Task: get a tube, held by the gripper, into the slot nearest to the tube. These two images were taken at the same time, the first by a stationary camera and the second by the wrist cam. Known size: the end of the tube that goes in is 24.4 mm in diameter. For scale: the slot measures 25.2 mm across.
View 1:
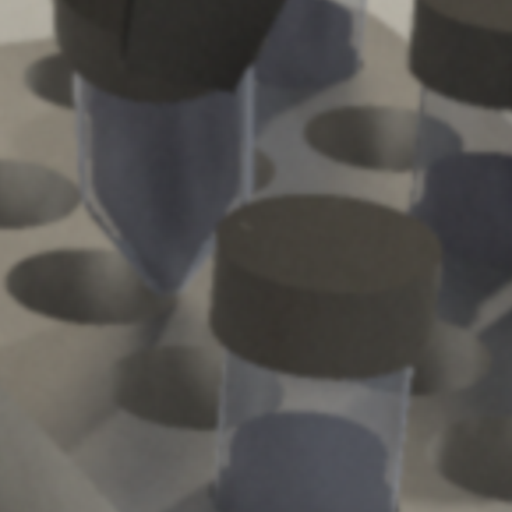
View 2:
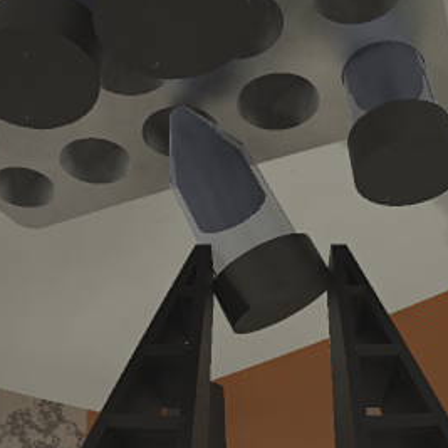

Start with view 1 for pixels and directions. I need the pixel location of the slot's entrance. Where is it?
(91, 286)
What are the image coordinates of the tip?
(168, 280)
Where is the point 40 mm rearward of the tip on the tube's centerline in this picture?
(163, 96)
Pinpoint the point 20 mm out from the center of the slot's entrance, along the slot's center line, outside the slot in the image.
(100, 160)
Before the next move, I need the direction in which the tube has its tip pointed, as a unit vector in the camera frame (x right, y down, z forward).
[0.05, 0.64, 0.77]
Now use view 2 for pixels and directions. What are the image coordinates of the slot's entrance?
(180, 133)
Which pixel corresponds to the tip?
(178, 112)
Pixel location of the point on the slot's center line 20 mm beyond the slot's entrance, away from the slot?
(179, 183)
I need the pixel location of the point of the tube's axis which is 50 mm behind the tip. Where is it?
(252, 248)
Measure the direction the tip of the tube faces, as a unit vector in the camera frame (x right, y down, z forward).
[-0.46, -0.82, 0.36]
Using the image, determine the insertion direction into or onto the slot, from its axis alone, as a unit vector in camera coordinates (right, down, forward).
[-0.06, -0.85, 0.52]
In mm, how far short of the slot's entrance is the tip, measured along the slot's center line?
1.4 mm
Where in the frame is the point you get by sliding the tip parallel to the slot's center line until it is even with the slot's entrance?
(178, 109)
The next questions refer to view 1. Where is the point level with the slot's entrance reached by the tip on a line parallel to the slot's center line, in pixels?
(167, 289)
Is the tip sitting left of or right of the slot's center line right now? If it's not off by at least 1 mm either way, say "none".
right
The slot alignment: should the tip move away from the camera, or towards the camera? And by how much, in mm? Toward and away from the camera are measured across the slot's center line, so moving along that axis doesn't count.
towards, 0.8 mm
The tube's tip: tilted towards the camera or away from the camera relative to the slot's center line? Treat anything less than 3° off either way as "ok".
away
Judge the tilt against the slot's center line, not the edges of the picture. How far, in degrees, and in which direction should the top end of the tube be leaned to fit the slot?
4° to the right
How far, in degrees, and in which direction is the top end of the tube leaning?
4° to the left
